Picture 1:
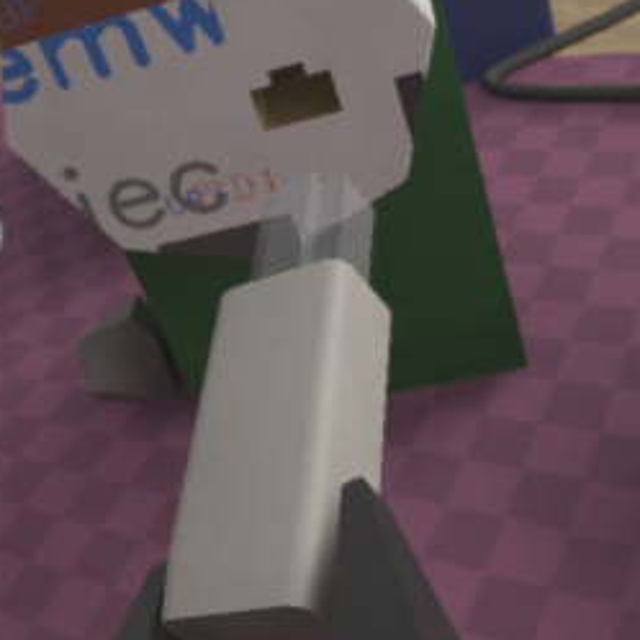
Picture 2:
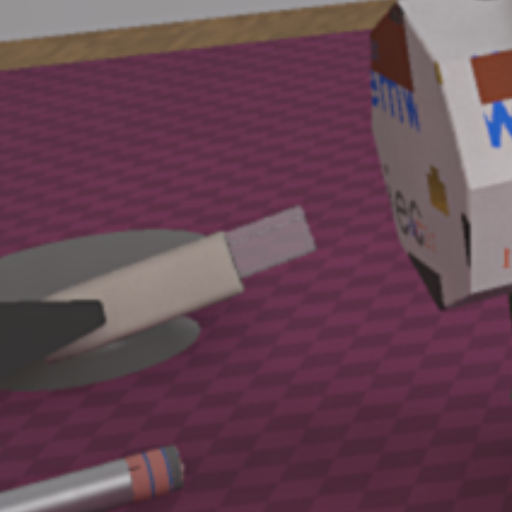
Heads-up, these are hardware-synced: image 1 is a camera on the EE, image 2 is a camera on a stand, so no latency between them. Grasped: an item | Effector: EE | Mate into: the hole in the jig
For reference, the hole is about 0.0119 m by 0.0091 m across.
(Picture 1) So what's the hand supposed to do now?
Swing the item's tail end 6° right and 13° toward the camera, pivoting on its tip. Roll it 14° clockwise, as seen from its tail end. Move the item 3 mm left. Then slide it straight in.
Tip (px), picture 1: (318, 205)
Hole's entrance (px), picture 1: (296, 100)
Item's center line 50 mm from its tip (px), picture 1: (263, 618)
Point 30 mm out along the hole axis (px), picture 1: (292, 222)
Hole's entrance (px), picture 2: (437, 194)
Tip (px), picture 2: (310, 232)
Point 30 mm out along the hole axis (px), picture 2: (287, 229)
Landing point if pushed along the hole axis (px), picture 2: (442, 201)
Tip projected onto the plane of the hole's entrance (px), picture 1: (317, 99)

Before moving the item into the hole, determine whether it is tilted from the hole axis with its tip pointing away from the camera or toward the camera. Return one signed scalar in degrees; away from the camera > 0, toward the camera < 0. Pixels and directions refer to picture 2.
-12

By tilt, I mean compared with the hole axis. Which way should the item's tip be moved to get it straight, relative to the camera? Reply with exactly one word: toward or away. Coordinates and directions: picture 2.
away
